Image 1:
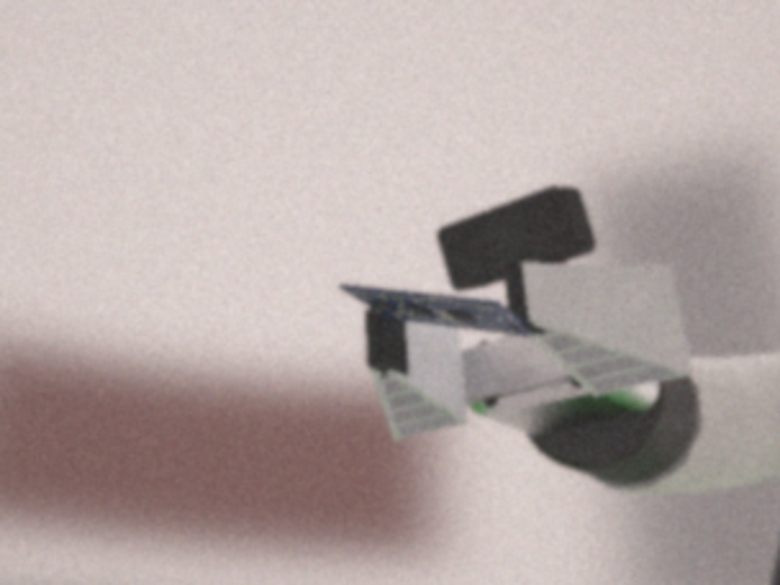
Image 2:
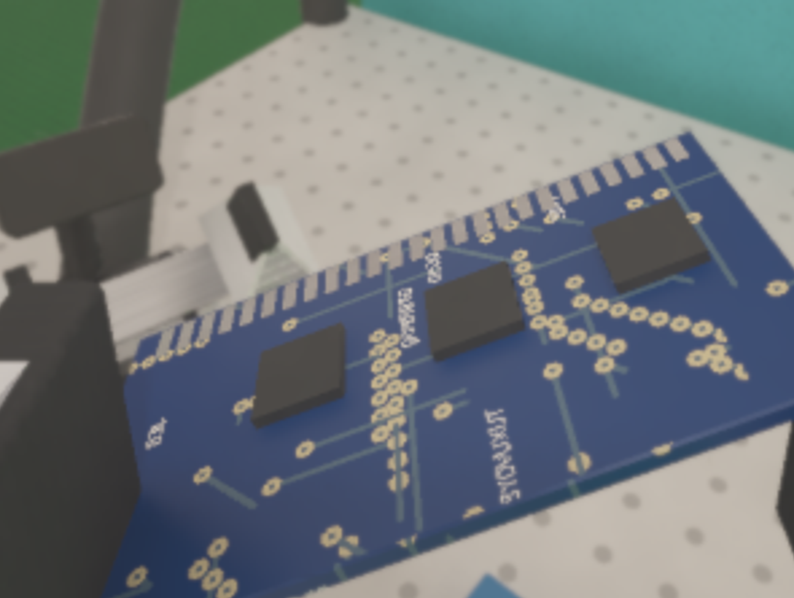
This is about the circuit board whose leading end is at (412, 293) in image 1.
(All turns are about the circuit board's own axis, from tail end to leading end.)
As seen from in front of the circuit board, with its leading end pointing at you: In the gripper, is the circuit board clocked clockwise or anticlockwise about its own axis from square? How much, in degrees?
20.5° clockwise
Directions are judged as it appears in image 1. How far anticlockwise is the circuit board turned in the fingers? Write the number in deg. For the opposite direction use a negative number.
-20.5
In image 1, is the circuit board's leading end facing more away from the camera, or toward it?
Toward
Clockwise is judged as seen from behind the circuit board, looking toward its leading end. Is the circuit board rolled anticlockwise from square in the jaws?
Yes
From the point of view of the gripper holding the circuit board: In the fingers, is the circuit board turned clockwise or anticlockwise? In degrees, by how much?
20.5° anticlockwise
